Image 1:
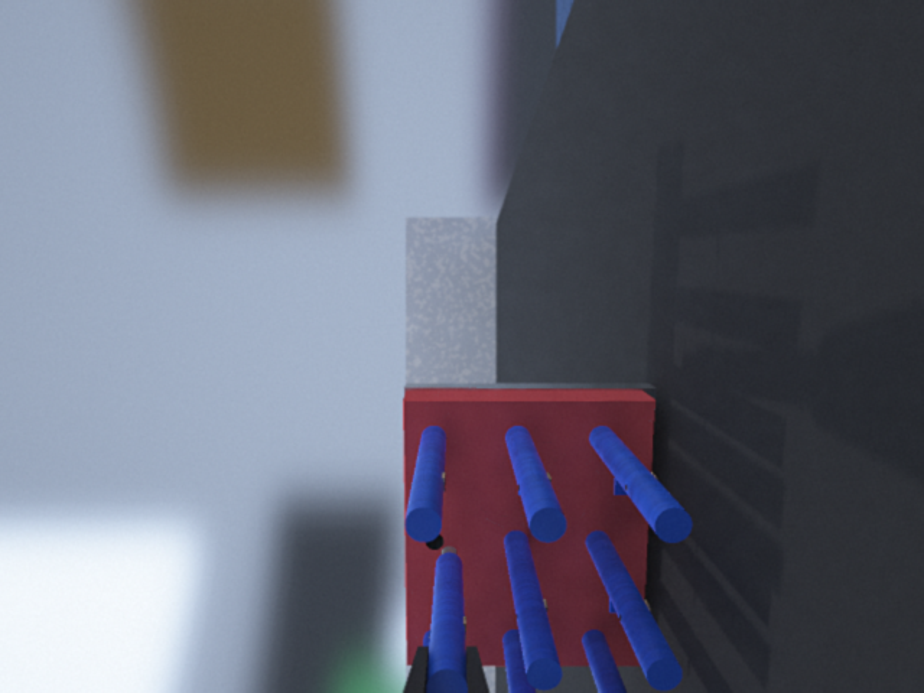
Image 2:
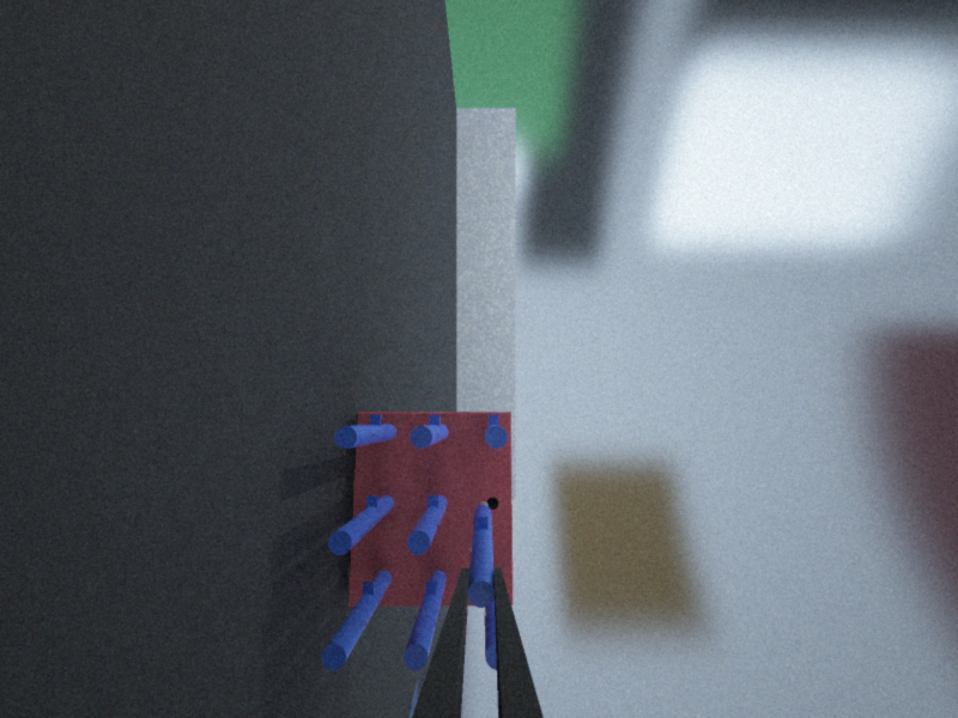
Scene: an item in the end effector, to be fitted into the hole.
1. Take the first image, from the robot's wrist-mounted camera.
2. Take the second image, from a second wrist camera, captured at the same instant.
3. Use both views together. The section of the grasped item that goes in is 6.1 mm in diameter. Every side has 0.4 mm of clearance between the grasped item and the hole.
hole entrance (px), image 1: (434, 541)
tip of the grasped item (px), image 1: (449, 554)
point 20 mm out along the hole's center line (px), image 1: (432, 571)
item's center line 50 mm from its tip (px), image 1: (448, 627)
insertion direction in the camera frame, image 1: [0.00, -0.14, 0.99]
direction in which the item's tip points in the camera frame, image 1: [0.00, 0.00, 1.00]
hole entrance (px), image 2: (492, 503)
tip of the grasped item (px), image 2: (482, 506)
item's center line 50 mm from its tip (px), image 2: (481, 553)
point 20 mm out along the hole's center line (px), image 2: (493, 512)
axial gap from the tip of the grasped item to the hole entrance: 8.7 mm
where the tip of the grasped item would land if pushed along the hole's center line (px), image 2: (482, 502)
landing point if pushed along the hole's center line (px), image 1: (449, 542)

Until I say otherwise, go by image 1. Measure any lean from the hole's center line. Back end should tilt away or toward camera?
away

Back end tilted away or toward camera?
toward

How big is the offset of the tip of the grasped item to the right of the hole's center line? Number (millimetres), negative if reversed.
5.6

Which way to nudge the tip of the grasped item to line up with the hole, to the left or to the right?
left

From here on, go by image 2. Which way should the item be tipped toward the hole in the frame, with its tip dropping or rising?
dropping

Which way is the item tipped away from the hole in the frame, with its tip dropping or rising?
rising
